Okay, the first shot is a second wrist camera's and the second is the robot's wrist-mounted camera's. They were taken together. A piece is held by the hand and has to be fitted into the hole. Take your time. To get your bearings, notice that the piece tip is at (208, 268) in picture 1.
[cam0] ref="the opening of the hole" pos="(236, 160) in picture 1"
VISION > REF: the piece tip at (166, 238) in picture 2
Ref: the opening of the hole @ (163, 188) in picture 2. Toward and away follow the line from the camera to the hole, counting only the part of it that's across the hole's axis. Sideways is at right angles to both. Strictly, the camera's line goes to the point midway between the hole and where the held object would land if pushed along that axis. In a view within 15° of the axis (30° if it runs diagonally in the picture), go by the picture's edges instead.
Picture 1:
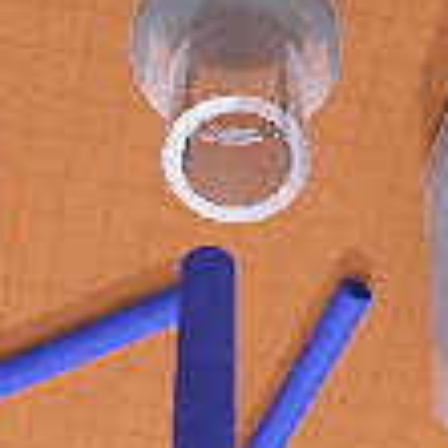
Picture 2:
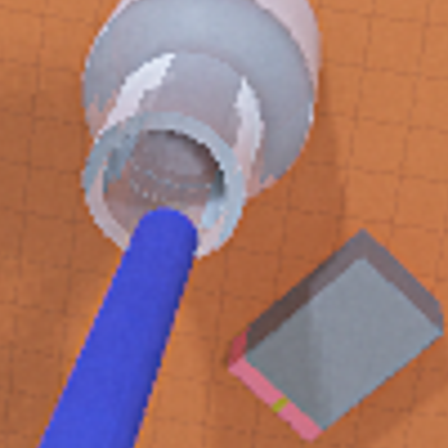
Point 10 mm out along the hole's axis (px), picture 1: (236, 191)
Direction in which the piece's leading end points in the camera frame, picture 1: [0.01, -0.57, 0.82]
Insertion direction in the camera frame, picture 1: [0.00, -0.53, 0.85]
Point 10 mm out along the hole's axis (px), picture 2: (154, 213)
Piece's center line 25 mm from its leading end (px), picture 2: (138, 313)
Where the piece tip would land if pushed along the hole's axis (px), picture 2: (190, 167)
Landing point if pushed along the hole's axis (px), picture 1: (210, 177)

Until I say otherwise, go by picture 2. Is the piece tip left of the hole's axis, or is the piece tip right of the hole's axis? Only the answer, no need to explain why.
Right

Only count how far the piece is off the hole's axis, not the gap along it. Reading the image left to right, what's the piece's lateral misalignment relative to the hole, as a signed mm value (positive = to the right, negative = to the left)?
+2.7 mm

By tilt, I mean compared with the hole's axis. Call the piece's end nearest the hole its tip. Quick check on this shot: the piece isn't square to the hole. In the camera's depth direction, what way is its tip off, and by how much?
Away from the camera, 3°

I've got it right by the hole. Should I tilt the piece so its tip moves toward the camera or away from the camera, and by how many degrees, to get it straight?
Tip toward the camera, 3°

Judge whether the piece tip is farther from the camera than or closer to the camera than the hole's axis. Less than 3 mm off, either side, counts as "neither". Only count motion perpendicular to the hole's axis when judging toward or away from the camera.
Closer

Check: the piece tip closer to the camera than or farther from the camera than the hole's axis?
Closer
